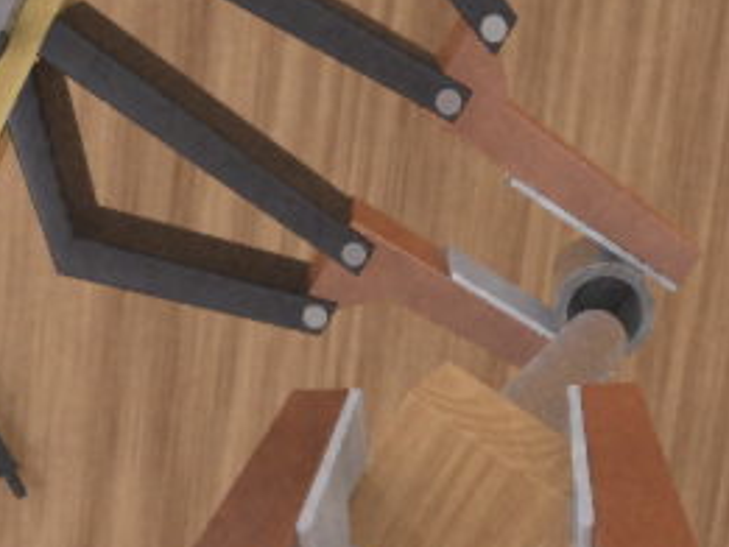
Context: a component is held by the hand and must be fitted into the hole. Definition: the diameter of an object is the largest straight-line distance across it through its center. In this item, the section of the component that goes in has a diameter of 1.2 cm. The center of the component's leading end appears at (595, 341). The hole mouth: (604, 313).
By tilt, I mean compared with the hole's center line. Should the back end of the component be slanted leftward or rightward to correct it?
It should be slanted rightward.

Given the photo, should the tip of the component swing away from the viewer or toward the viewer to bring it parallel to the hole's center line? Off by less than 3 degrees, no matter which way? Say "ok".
Toward

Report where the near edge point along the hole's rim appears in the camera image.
(597, 277)

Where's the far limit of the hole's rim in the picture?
(612, 349)

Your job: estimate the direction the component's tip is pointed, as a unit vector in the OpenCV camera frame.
[0.28, -0.38, 0.88]

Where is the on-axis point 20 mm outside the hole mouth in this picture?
(611, 342)

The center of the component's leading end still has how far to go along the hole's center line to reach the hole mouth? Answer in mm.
19.2 mm

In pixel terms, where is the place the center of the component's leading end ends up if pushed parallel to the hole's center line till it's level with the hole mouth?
(590, 313)

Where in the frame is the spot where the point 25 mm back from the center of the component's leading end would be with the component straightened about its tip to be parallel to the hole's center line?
(603, 384)
